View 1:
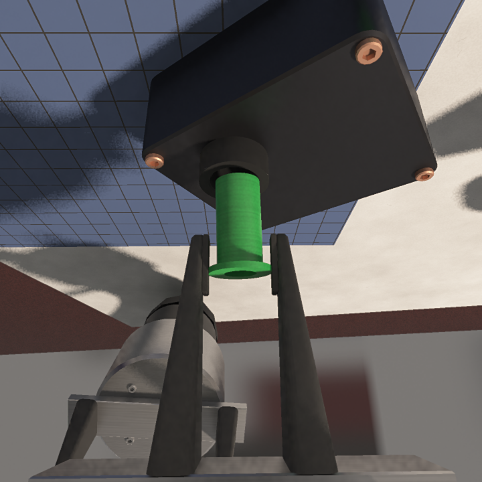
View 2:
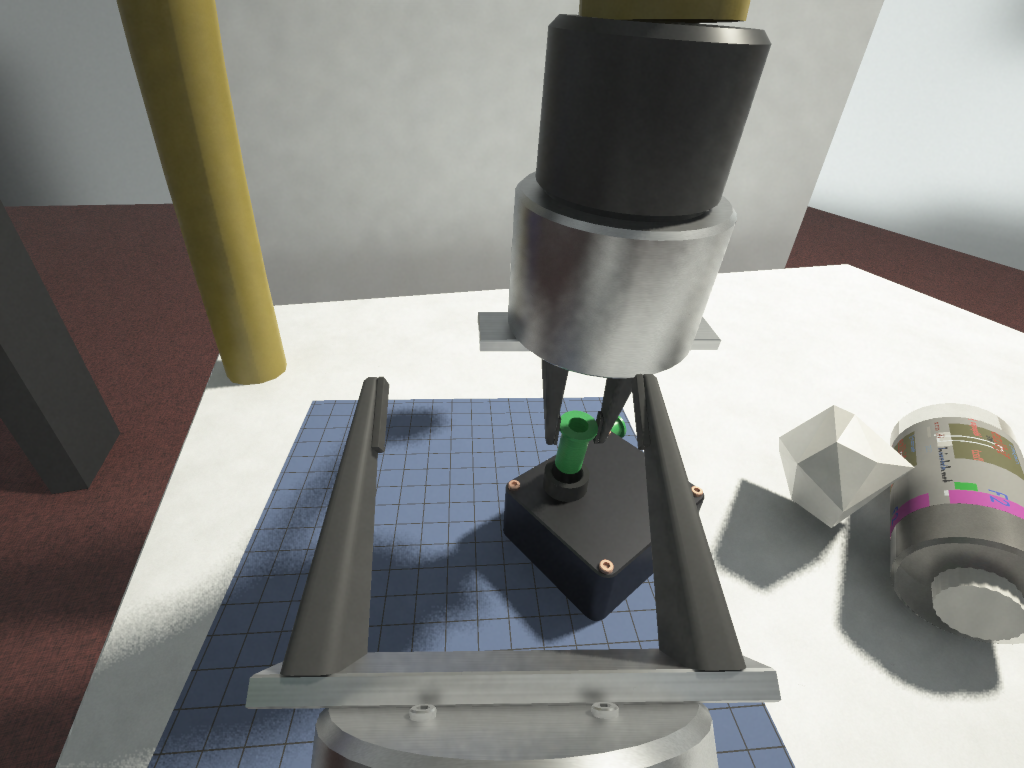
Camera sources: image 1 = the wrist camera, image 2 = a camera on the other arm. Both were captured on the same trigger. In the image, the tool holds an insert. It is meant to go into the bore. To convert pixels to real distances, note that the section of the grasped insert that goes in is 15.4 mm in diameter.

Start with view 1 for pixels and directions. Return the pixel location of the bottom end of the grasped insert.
(237, 182)

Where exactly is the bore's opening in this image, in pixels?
(234, 182)

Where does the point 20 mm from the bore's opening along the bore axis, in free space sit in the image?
(234, 231)

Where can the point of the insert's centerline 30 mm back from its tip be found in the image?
(240, 266)

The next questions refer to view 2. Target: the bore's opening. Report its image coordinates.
(567, 471)

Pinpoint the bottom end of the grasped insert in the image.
(568, 463)

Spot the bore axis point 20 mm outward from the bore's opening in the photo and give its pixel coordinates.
(571, 444)

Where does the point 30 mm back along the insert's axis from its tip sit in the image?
(577, 428)

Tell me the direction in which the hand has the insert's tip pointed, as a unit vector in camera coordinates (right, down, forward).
[-0.09, 0.73, 0.68]

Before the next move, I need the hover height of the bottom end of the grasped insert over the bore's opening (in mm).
2.8 mm

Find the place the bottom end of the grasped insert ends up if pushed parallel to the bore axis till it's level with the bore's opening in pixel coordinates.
(567, 466)

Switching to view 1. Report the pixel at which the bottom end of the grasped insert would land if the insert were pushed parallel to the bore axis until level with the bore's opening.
(237, 175)

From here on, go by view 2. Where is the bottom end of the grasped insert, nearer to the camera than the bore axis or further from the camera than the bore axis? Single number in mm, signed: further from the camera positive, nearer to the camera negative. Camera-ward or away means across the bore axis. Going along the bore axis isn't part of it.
4.4

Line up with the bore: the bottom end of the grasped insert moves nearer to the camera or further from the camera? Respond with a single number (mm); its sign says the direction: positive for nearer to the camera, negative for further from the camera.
4.4

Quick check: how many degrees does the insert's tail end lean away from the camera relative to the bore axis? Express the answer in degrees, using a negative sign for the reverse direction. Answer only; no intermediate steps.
-9

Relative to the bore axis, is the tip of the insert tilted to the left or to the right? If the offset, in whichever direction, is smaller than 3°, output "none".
left

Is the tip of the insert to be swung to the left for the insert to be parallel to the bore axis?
no
